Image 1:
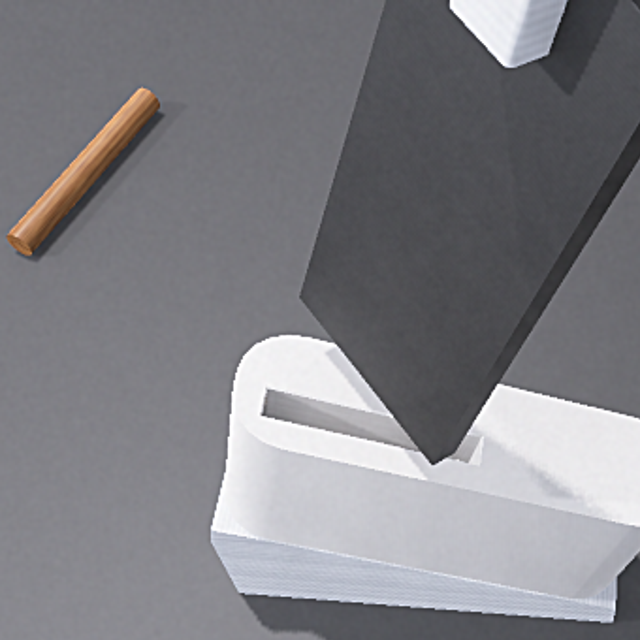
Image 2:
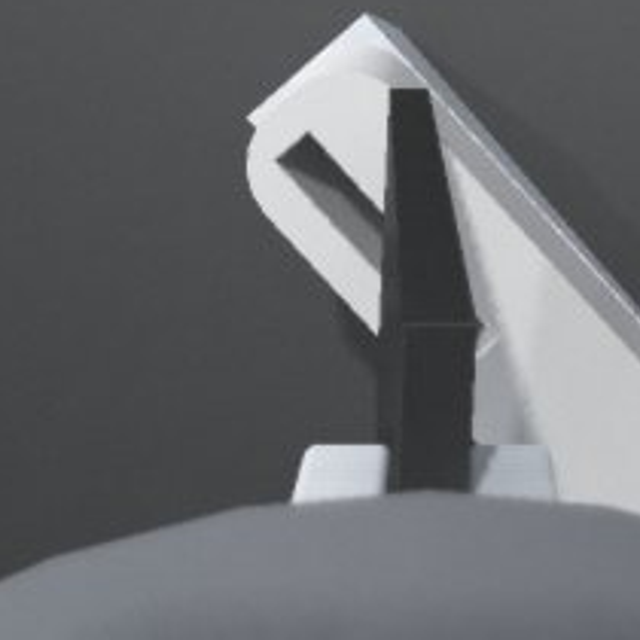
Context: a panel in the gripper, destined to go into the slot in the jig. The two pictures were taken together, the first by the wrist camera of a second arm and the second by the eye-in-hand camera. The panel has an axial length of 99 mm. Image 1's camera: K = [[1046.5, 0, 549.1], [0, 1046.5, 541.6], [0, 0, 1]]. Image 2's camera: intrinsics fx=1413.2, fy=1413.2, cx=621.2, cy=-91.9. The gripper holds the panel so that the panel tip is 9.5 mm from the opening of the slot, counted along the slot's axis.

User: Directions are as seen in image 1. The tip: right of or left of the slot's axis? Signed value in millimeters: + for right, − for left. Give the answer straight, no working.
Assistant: -2.6

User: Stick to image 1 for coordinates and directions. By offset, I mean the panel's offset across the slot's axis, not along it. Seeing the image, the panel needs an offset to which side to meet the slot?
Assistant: The right

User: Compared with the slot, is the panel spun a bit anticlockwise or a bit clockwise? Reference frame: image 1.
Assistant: clockwise

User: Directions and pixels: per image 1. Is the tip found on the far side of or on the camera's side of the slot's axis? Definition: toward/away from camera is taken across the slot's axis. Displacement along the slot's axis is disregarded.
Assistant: Far side

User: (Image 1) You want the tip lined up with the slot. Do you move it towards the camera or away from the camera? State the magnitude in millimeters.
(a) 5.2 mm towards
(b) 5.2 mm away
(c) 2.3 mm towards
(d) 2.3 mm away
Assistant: a
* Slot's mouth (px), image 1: [375, 426]
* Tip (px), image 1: [376, 375]
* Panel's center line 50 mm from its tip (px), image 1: [452, 201]
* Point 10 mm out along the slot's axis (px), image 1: [383, 399]
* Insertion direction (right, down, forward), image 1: [-0.30, 0.42, 0.85]
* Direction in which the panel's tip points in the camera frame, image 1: [-0.37, 0.41, 0.83]
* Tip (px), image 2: [402, 231]
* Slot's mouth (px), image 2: [387, 250]
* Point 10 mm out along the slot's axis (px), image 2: [384, 267]
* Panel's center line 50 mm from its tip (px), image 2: [411, 357]
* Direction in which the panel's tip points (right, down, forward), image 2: [-0.17, -0.06, 0.98]
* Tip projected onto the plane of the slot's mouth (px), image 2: [404, 217]
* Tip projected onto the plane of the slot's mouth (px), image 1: [368, 401]
